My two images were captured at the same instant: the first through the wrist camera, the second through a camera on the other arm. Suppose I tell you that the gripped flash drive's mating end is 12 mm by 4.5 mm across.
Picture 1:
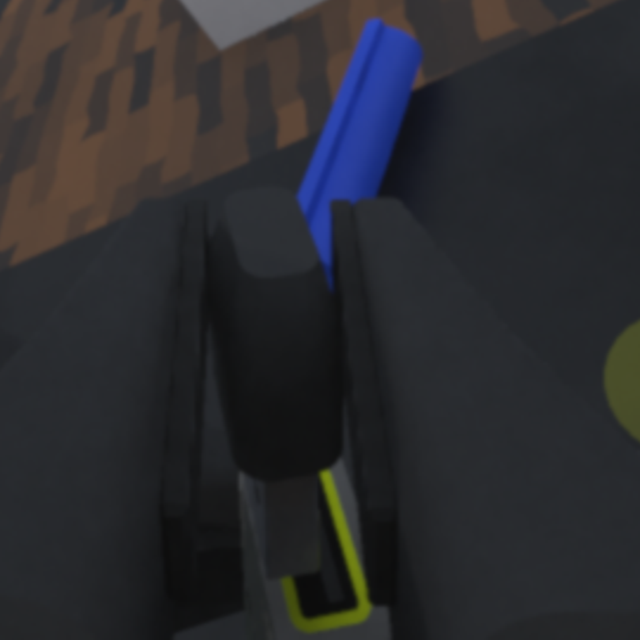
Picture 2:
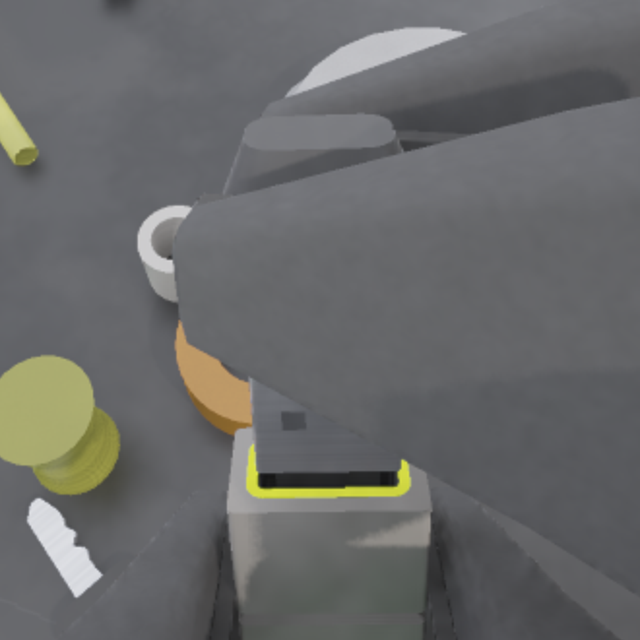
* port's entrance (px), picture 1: (311, 540)
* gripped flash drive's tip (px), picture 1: (276, 508)
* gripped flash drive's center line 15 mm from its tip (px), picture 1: (273, 372)
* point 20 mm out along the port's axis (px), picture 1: (308, 363)
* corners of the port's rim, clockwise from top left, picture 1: (267, 480), (319, 470), (361, 609), (302, 621)
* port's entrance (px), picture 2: (327, 466)
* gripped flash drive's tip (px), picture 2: (327, 454)
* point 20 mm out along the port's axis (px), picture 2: (322, 280)
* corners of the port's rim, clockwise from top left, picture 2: (259, 446), (394, 444), (400, 487), (256, 489)
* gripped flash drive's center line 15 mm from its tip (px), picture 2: (323, 306)
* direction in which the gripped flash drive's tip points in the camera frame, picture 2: [0.04, 0.91, 0.42]
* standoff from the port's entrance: 5 mm
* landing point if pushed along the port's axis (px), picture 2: (329, 494)
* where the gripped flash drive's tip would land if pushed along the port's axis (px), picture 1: (277, 548)

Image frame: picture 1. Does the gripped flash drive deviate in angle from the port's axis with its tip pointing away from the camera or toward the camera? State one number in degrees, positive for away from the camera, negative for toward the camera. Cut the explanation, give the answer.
0

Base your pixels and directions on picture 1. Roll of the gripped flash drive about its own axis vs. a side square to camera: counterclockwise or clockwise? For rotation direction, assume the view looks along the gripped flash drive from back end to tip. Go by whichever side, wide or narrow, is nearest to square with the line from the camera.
counterclockwise

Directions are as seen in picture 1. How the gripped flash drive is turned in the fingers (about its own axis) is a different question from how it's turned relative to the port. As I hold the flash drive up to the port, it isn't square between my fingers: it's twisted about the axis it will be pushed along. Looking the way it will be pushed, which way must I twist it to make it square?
Clockwise

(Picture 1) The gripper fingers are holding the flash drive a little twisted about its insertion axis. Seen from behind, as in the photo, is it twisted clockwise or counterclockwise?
Counterclockwise

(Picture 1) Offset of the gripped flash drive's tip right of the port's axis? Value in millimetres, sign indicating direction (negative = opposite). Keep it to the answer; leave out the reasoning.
-3

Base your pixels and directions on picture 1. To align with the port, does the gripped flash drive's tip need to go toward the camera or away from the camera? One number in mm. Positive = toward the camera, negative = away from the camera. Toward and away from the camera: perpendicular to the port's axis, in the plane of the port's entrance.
-1

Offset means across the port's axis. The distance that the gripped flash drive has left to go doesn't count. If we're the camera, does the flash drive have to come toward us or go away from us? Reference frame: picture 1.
away from us

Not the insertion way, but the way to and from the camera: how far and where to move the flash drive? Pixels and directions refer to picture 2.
3 mm farther from the camera

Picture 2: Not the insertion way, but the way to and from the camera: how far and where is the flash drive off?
3 mm too close to the camera

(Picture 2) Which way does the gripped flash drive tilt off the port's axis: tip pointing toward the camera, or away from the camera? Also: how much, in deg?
0°
